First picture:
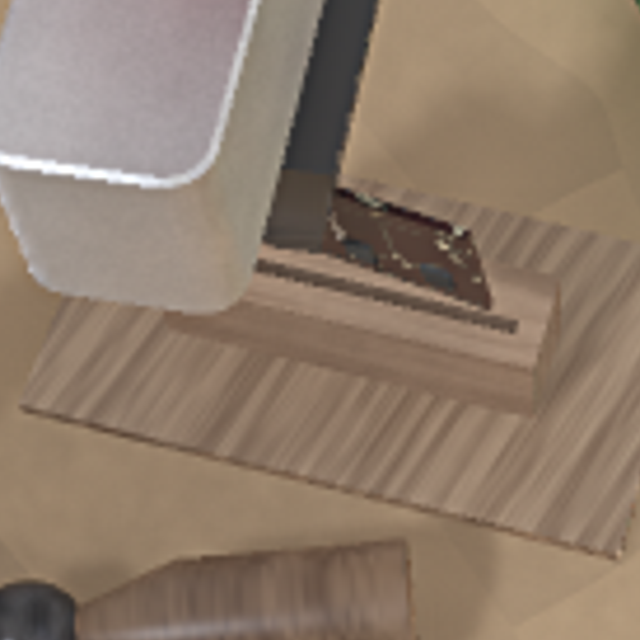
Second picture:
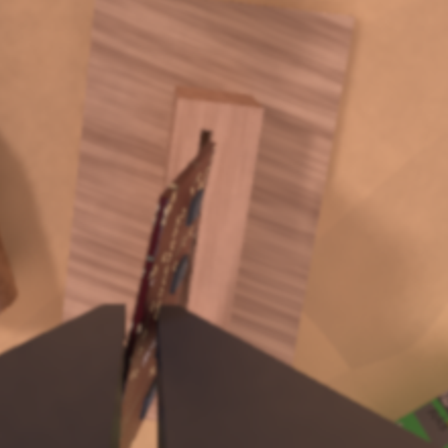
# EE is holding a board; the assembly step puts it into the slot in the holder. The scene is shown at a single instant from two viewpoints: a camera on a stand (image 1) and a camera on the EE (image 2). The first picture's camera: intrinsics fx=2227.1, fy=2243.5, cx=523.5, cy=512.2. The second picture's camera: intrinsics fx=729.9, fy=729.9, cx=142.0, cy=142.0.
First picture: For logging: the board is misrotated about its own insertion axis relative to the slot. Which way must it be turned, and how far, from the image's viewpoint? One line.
counterclockwise 5.3 degrees

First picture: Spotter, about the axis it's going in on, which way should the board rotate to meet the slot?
Counterclockwise

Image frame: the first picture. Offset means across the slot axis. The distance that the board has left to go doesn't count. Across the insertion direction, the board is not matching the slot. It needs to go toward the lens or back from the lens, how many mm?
Back from the lens, 2 mm.

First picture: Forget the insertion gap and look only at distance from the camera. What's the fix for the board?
Move it away from the camera.

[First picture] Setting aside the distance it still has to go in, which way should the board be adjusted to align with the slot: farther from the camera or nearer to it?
Farther

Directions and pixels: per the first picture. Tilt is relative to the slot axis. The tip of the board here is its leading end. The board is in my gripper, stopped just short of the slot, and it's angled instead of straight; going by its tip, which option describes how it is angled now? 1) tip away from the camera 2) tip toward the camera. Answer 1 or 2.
1

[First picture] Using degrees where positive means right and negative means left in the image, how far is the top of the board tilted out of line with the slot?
-5.7°

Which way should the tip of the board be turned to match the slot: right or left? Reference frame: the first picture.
Left

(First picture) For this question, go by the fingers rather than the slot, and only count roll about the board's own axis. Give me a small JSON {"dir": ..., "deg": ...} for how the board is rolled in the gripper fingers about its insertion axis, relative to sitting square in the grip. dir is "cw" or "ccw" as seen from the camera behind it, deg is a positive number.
{"dir": "cw", "deg": 10.8}

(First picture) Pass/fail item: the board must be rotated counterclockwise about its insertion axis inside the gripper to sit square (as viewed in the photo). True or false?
True

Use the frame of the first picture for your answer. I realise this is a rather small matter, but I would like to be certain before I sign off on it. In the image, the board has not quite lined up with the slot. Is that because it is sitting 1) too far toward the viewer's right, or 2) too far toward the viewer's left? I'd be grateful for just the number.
2

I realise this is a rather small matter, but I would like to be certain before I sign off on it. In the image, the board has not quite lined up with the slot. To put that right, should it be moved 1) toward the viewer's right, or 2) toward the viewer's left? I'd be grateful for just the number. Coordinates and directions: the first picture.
1
